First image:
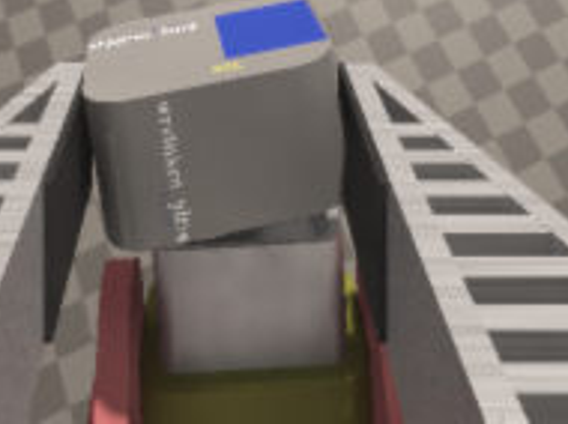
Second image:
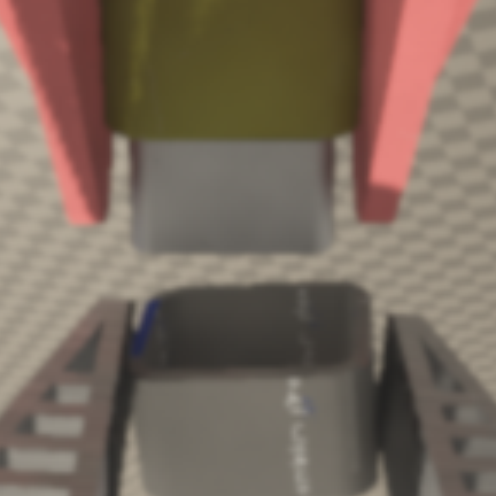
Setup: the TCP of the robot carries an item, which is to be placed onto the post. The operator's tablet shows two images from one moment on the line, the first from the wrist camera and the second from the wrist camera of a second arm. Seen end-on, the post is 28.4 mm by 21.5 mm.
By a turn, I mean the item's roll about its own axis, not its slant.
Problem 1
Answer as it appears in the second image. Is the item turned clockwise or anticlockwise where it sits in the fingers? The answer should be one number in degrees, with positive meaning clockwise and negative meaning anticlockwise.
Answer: 6
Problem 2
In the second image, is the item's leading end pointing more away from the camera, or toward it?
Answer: Toward
